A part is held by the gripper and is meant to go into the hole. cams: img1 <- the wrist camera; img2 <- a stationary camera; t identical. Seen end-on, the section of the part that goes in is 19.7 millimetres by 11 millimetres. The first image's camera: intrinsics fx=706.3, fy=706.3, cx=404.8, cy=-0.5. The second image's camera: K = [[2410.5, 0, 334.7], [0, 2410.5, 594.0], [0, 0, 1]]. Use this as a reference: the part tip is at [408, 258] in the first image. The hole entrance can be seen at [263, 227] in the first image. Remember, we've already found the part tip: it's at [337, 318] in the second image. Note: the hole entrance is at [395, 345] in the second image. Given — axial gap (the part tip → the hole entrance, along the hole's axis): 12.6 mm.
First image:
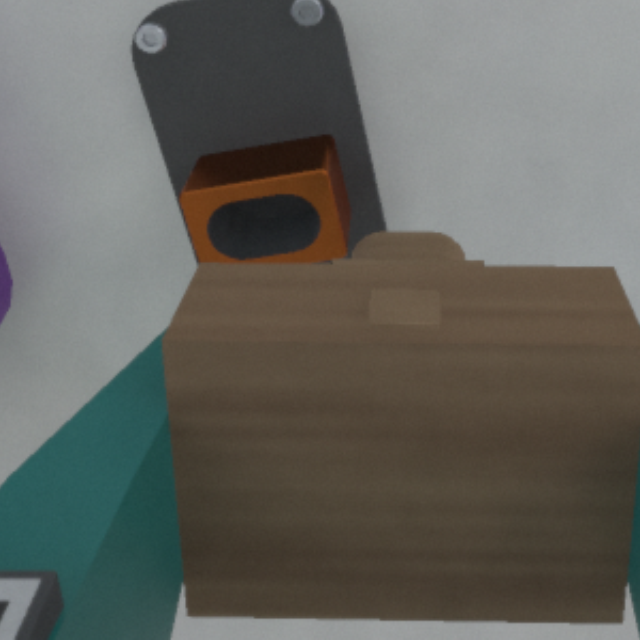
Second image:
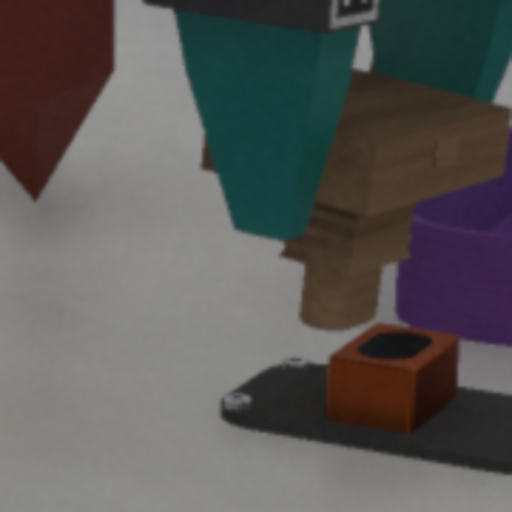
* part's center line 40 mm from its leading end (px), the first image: [404, 459]
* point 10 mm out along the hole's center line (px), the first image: [254, 261]
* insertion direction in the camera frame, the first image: [-0.02, -0.30, 0.95]
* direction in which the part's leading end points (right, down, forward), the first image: [0.02, -0.23, 0.97]
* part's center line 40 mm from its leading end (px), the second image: [361, 122]
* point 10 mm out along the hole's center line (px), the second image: [397, 299]
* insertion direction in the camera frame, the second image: [-0.04, 0.92, 0.39]
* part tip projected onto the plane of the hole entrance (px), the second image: [335, 378]
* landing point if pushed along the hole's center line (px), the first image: [406, 215]
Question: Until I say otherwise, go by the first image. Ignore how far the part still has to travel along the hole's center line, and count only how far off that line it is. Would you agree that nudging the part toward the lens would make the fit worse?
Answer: Yes
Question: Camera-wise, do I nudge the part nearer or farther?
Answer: farther
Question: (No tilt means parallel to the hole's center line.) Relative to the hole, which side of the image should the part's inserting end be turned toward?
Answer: Left
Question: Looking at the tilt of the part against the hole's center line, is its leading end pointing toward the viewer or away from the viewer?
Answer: away
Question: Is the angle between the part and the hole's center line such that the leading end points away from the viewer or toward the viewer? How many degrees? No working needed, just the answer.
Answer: away, 4°
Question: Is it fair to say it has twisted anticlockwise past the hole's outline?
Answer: No
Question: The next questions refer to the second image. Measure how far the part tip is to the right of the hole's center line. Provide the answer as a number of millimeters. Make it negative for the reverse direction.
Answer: -12.1
